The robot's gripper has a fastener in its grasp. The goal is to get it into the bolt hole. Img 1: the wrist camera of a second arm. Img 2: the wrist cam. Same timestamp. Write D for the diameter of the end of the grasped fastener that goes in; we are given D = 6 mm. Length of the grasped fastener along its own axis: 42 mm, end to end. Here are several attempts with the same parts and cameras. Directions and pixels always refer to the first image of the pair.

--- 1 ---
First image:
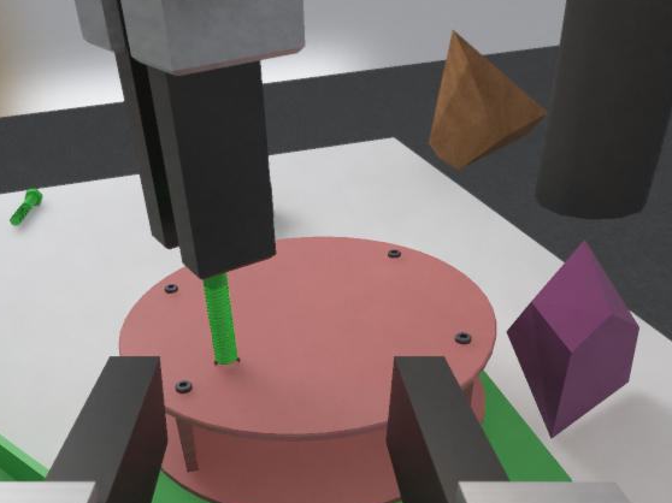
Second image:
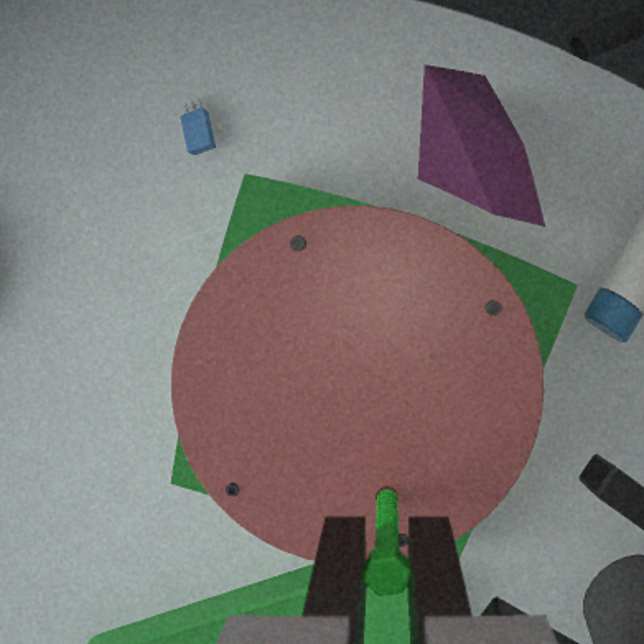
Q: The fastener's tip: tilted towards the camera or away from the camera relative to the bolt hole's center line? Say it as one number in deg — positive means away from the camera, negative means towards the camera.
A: 0
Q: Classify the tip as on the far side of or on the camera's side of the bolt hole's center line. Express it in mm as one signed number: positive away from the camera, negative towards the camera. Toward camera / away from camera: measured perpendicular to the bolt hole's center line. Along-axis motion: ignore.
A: 0
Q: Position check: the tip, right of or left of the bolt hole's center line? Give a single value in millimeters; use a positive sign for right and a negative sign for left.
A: 0
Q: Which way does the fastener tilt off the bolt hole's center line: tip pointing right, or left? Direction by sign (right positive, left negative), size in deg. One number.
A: 0
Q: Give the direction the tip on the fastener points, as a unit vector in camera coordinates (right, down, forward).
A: [0.07, 0.80, 0.60]

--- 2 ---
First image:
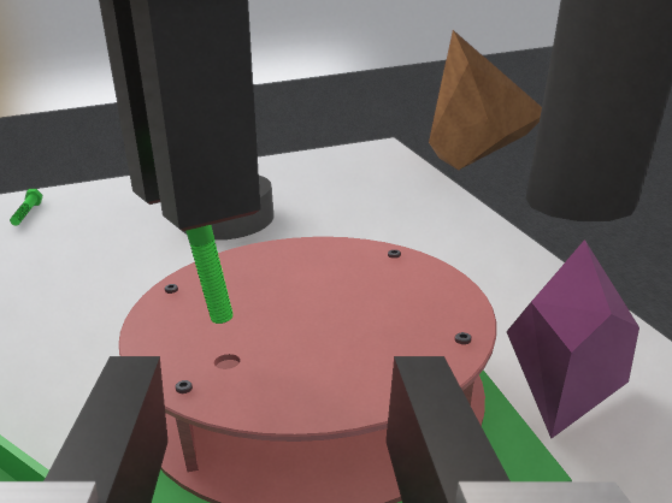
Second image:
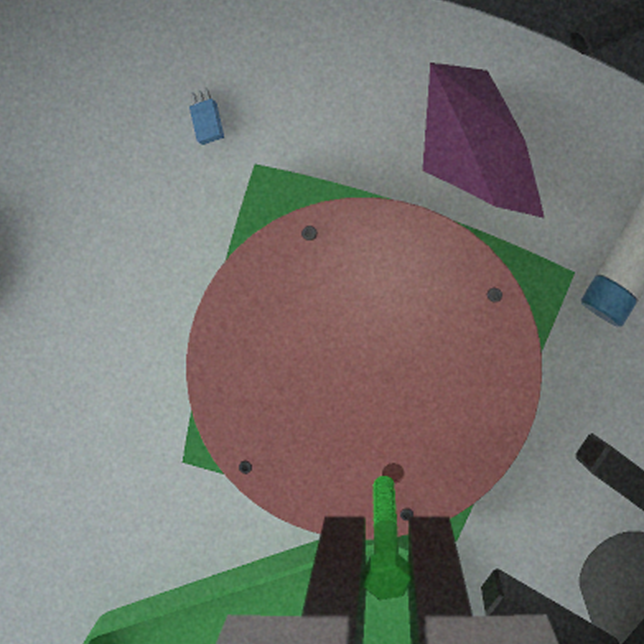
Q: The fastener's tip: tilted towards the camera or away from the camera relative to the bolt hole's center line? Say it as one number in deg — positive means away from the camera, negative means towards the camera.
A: 3
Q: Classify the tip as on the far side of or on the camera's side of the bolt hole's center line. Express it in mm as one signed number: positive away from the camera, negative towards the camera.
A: 3
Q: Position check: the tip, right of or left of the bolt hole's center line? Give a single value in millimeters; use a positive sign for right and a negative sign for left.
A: 0
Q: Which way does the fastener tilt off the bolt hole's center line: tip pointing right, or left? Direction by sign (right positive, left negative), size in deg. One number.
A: 6
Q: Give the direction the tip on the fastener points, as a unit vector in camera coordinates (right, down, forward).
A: [0.16, 0.75, 0.65]

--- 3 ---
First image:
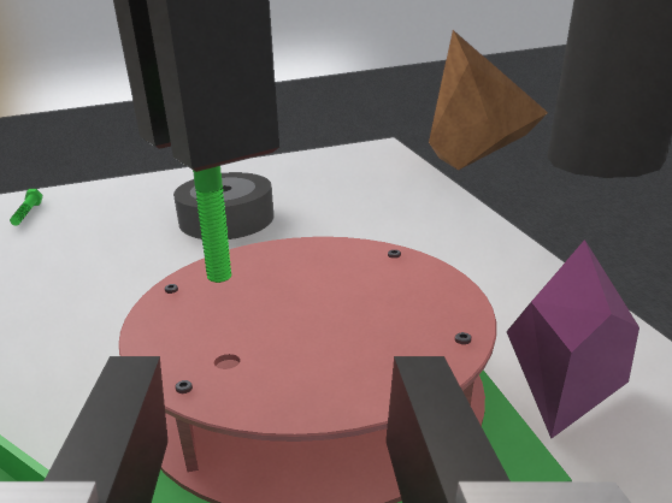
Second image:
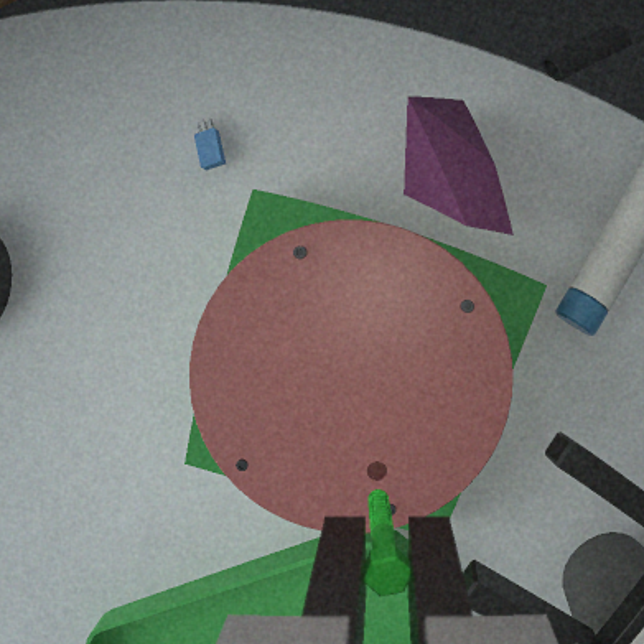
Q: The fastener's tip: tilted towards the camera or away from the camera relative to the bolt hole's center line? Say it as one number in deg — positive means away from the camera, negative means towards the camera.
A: 4
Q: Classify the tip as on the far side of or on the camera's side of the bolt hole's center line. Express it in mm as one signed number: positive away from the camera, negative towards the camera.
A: 0
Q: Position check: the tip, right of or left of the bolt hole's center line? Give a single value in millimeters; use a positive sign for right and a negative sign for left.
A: 1
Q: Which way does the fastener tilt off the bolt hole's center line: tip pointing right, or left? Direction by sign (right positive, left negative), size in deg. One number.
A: -1
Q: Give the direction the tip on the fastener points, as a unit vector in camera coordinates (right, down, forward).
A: [0.04, 0.76, 0.65]

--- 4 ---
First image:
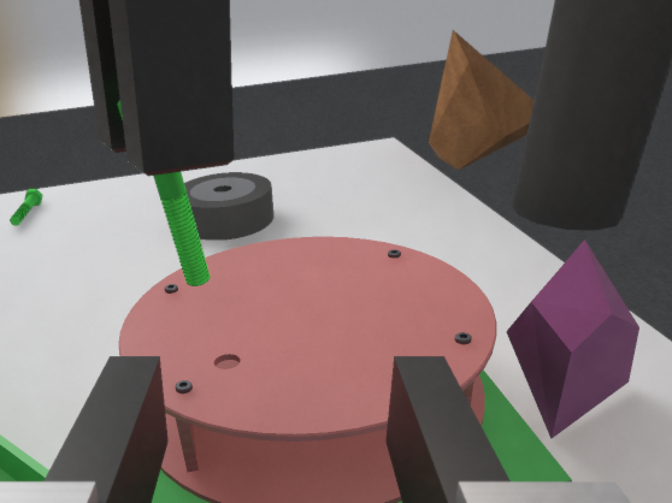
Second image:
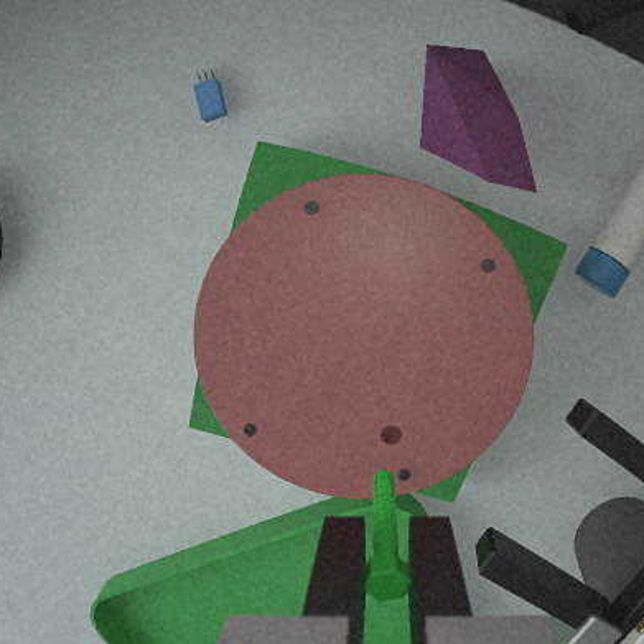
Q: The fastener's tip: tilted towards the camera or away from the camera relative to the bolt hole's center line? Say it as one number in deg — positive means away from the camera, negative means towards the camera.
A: 4
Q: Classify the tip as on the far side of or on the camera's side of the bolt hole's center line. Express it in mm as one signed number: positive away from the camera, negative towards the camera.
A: 1
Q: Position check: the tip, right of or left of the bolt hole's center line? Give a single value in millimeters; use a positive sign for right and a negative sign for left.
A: -4
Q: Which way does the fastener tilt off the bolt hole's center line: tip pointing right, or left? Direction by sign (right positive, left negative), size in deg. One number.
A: 6
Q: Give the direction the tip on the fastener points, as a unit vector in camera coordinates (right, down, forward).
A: [0.17, 0.74, 0.66]

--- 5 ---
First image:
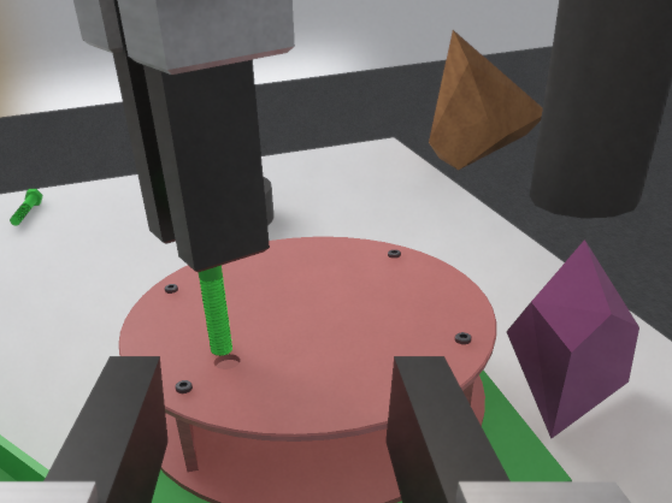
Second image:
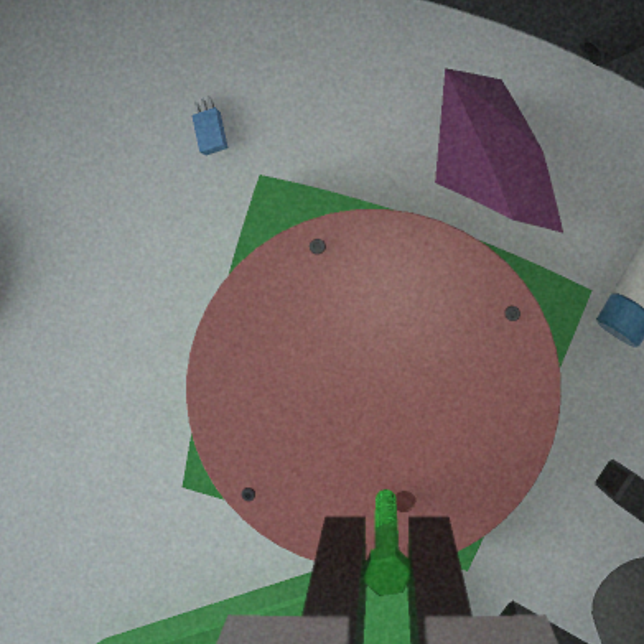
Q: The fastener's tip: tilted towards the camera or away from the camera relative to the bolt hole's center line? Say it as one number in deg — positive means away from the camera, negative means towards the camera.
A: 0
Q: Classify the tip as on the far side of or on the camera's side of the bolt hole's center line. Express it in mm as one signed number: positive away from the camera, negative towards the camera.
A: 5
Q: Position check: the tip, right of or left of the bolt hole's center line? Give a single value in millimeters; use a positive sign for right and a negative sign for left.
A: -1
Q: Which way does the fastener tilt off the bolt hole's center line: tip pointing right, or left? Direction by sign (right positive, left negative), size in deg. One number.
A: 0
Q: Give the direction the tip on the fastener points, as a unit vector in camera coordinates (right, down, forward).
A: [0.07, 0.79, 0.60]

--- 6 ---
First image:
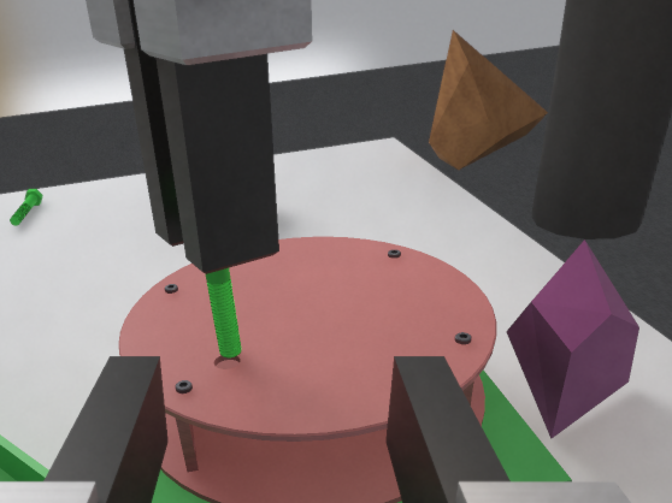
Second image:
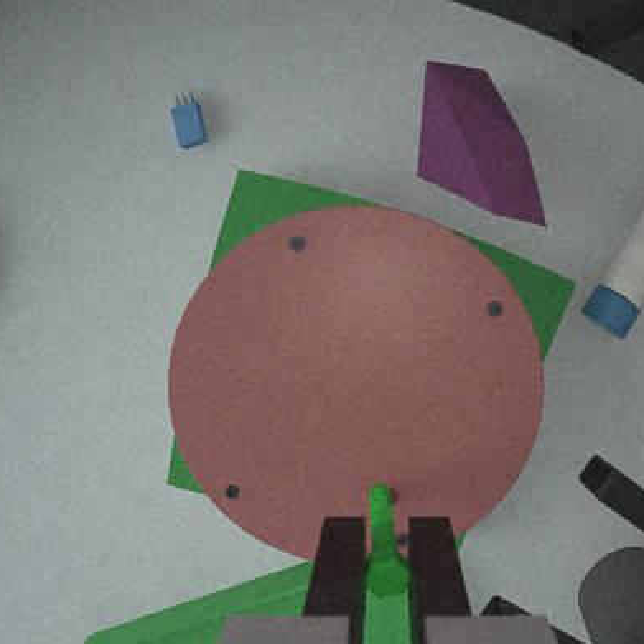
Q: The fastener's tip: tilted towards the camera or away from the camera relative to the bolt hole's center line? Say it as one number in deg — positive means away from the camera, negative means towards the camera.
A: 2
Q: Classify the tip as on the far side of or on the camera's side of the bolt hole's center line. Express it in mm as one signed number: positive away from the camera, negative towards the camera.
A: 3
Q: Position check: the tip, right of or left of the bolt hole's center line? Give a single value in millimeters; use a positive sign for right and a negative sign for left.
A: 1
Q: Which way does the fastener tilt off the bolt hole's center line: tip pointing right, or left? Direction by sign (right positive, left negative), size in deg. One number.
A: 1
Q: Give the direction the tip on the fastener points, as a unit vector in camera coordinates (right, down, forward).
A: [0.09, 0.77, 0.63]
